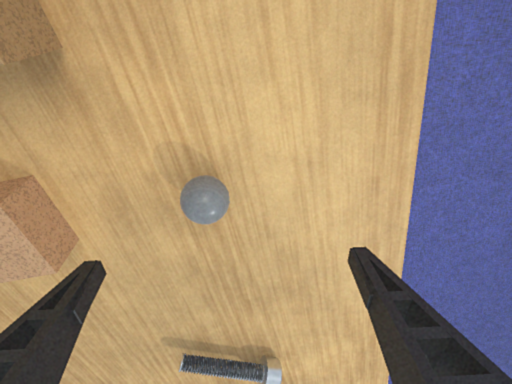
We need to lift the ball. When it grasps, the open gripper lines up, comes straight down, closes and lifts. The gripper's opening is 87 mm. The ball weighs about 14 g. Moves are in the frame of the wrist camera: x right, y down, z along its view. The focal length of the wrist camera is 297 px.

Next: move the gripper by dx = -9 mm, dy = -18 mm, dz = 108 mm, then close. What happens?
It's held firmly, and lifts cleanly.

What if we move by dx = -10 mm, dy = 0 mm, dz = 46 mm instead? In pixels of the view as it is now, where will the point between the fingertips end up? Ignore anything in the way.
(216, 239)

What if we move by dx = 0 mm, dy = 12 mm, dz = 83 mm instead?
(239, 249)
